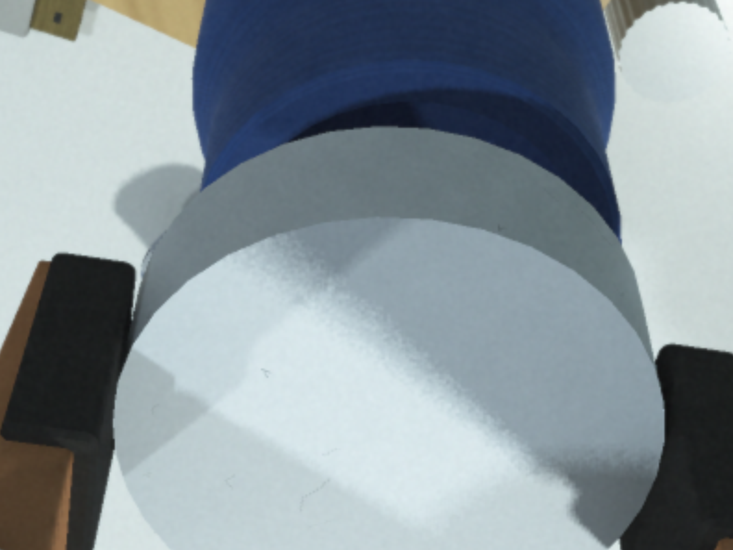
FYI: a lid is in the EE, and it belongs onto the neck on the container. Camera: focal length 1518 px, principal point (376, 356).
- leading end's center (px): (388, 346)
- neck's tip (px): (407, 258)
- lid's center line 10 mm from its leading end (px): (388, 415)
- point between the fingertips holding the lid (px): (385, 380)
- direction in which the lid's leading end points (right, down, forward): [0.01, -0.63, 0.78]
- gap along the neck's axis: 15.5 mm
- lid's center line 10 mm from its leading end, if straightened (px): (389, 414)
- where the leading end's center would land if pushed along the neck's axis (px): (388, 254)
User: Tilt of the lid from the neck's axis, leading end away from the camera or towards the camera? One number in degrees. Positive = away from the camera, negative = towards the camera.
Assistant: 0
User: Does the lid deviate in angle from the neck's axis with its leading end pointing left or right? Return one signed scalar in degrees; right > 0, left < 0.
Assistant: 0
